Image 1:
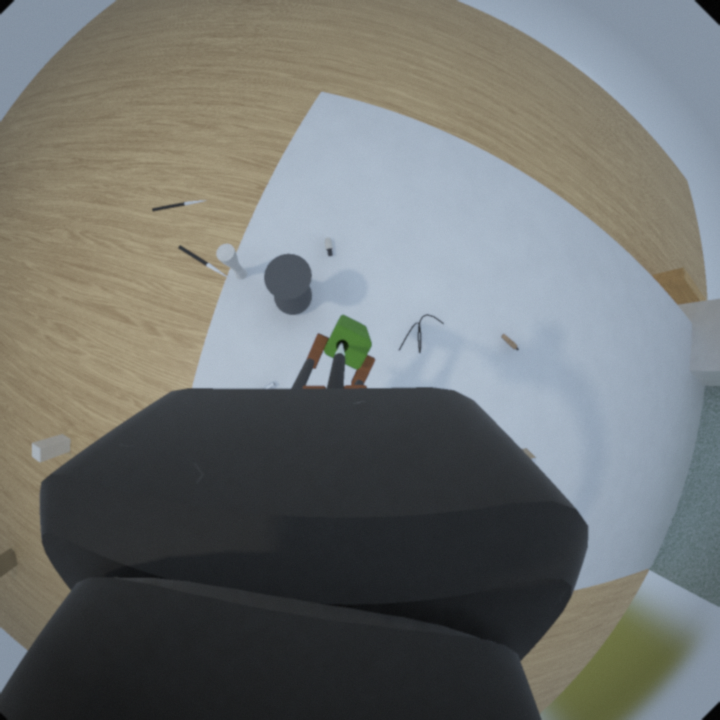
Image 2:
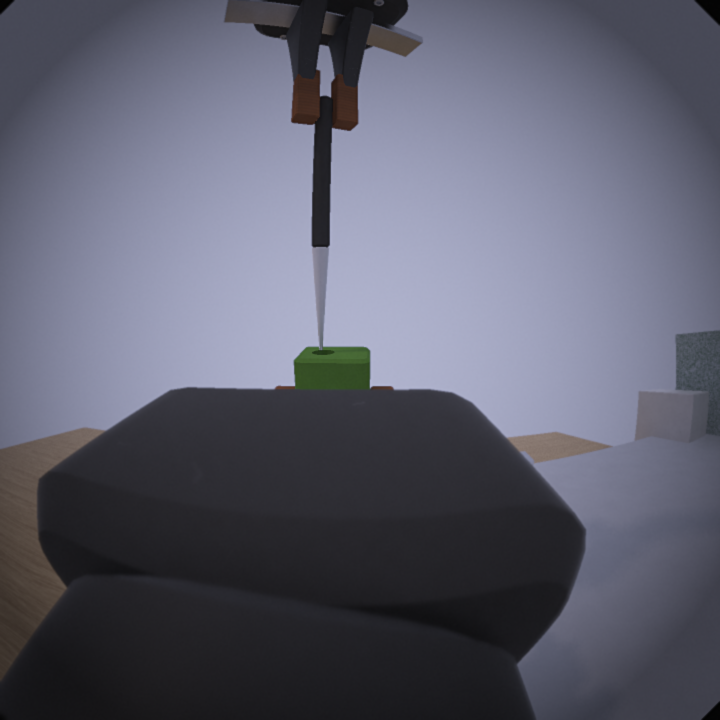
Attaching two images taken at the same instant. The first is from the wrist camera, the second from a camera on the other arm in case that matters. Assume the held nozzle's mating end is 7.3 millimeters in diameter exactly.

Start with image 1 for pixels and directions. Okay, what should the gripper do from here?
Move the held nozzle 1.2 mm down in the image. Then guide it straight in.
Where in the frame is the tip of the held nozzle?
[341, 344]
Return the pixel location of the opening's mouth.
[342, 345]
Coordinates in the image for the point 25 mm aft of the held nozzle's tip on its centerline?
[340, 351]
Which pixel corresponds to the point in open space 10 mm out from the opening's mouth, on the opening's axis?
[341, 348]
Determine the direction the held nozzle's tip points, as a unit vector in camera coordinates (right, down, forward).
[-0.01, -0.26, 0.97]
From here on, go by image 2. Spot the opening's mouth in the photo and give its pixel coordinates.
[323, 352]
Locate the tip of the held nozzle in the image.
[321, 349]
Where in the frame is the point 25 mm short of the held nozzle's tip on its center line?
[320, 291]
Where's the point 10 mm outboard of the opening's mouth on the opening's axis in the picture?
[322, 329]
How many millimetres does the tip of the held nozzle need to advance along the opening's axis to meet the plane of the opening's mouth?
0.9 mm
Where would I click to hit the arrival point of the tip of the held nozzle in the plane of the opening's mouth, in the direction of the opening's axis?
[321, 351]
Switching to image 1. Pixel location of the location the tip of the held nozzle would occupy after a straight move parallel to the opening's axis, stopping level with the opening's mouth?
[341, 344]
